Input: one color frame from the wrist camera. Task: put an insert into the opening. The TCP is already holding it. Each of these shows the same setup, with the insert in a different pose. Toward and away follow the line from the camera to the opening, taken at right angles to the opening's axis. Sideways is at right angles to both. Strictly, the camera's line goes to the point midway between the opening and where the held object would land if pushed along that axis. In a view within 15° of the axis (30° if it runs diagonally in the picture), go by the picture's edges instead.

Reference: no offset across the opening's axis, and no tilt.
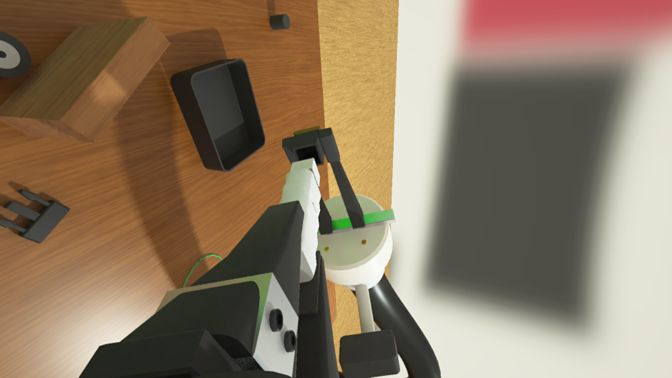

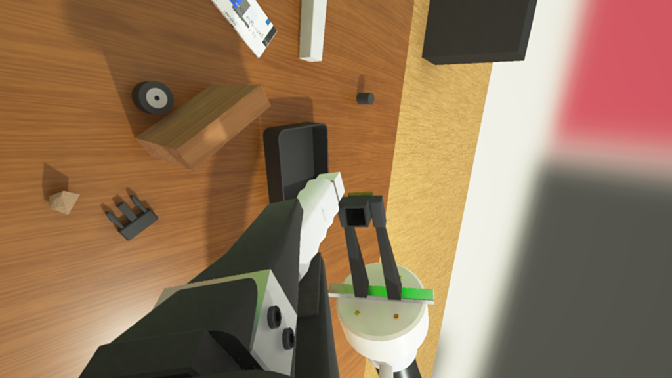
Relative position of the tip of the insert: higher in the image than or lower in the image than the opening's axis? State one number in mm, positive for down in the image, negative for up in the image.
-31.1
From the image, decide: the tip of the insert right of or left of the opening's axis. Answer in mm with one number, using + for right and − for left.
-10.6
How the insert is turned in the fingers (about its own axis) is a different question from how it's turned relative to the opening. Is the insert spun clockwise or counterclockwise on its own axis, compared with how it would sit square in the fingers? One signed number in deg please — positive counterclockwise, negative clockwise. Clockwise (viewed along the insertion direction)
2.0
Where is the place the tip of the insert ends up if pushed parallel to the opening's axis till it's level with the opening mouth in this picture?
(340, 172)

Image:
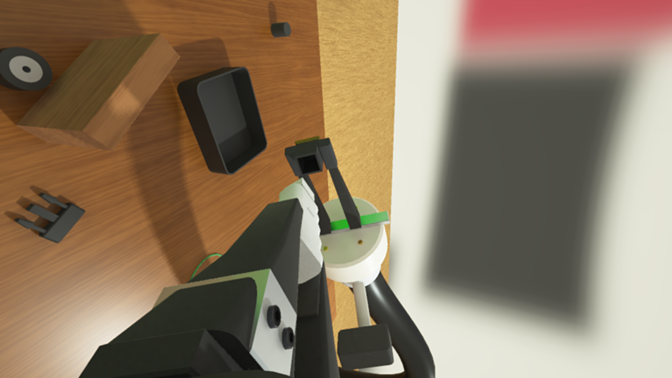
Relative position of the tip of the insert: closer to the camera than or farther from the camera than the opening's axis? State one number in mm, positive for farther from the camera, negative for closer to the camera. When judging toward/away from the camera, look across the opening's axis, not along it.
1.3
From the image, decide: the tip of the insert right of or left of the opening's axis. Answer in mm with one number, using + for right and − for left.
-3.2
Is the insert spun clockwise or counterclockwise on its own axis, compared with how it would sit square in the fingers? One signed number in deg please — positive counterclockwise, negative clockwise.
14.9
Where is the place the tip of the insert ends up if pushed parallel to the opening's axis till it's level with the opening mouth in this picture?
(303, 165)

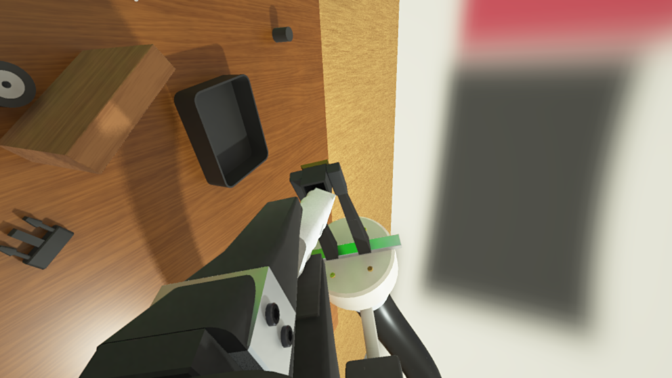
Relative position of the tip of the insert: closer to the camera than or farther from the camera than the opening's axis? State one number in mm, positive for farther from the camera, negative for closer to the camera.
1.8
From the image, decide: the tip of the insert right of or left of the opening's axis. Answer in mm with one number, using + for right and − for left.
4.5
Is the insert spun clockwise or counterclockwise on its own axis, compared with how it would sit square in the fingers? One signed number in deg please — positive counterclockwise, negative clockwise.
-28.9
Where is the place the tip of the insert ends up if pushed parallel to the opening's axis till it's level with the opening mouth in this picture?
(323, 195)

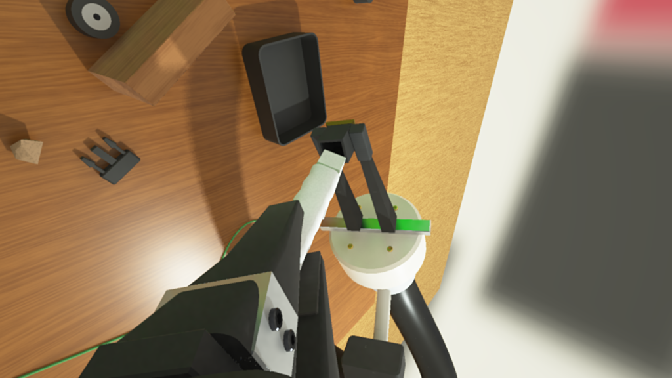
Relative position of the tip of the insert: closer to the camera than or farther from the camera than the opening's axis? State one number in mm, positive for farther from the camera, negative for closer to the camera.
1.0
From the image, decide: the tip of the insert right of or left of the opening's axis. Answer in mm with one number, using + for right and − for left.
2.8
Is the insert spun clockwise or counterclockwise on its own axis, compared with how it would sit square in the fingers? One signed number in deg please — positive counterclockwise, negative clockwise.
-30.3
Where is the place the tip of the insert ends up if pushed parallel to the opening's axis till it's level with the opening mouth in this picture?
(336, 155)

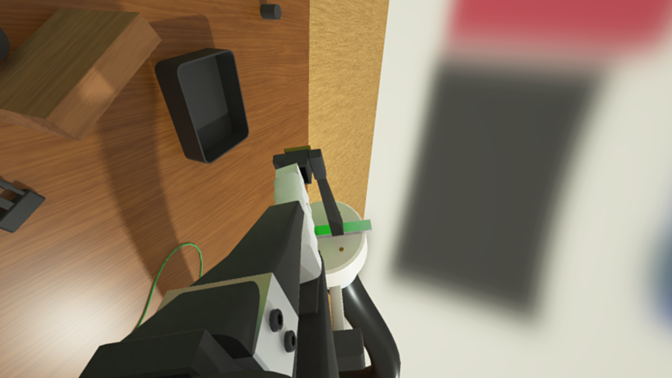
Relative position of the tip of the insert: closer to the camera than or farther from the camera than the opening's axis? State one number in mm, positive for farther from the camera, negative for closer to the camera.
-13.4
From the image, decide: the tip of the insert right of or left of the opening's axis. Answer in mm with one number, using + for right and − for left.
-4.8
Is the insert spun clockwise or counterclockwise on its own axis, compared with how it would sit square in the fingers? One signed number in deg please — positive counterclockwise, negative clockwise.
0.3
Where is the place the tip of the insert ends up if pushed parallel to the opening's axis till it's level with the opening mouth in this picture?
(292, 158)
